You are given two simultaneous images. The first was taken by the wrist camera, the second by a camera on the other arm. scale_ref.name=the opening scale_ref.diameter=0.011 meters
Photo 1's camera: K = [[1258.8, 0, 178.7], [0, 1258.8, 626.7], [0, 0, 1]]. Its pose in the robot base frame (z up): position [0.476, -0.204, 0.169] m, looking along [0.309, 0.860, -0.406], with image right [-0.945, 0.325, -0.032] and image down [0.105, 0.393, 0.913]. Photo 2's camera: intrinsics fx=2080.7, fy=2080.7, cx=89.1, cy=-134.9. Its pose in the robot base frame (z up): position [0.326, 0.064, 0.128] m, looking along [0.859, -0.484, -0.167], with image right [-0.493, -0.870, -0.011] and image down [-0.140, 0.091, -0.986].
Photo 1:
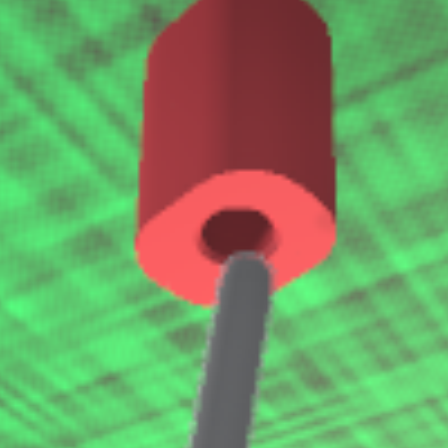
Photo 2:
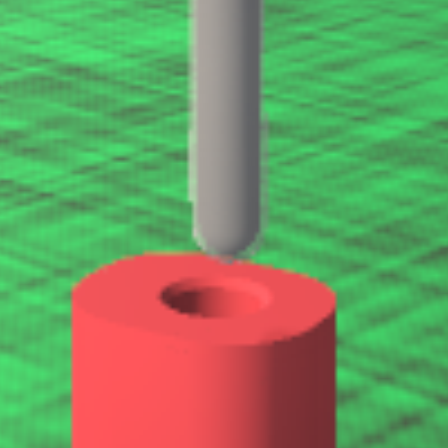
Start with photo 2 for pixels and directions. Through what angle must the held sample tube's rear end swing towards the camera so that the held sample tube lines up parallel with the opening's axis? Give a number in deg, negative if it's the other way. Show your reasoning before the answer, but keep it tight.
If it were straight, the held sample tube would be seen about 70° from end-on
It's seen about 77° from end-on
Its rear end leans 77 - 70 = 7° further from the camera, so its tip points nearer to the camera
=> 7

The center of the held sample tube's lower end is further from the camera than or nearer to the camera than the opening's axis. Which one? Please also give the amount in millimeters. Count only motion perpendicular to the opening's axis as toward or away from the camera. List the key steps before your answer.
Photo 2: tip at [229, 261], opening at [215, 296]
Photo 1: tip at [251, 259], opening at [237, 238]
Let g be the gap along the axis, d the offset away from photo 2's camera, and s the offset to the right in photo 2
s ≈ 1.6 mm
In photo 2 it looks 3.9 mm out along the axis: 0.93 g + 0.36 d = 3.9
In photo 1 it looks 2.0 mm across the axis (right is positive): -0.96 d + 0.27 s = 2.0
Solving: g = 4.8 mm, d = -1.6 mm
=> Nearer, 1.6 mm
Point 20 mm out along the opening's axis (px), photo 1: [236, 348]
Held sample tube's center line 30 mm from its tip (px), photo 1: [222, 427]
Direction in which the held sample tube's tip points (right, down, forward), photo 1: [0.16, -0.89, 0.42]
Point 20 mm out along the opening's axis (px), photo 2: [215, 130]
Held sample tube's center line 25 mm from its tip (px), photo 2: [227, 45]
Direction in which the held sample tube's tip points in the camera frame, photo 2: [0.01, 1.00, 0.04]
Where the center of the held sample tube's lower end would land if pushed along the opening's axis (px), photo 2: [229, 301]
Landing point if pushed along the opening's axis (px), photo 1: [251, 233]

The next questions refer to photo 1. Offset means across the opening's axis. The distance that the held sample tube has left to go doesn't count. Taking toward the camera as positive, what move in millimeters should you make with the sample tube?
-1.1 mm

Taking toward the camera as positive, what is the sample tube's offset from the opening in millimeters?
1.1 mm
